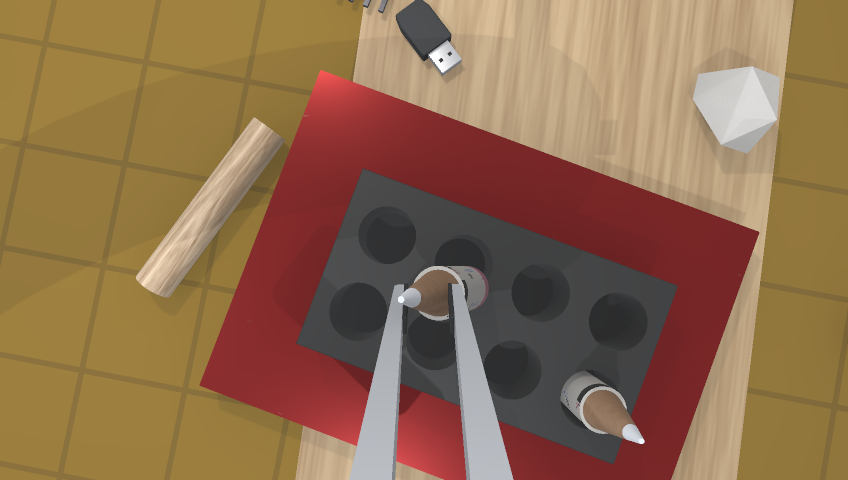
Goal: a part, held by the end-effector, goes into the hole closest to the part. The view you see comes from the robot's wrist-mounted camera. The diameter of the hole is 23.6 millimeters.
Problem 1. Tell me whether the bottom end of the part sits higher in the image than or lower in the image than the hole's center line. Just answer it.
lower
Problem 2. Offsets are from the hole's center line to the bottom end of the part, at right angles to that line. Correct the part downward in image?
No
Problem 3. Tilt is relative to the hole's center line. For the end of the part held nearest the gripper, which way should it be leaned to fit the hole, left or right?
right
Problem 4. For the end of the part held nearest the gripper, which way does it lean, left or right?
left
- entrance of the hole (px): [463, 263]
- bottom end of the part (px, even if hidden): [467, 287]
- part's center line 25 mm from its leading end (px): [453, 290]
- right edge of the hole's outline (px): [492, 263]
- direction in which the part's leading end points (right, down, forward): [0.27, 0.03, 0.96]
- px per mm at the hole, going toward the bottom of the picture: 2.5
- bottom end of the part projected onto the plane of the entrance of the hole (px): [467, 287]
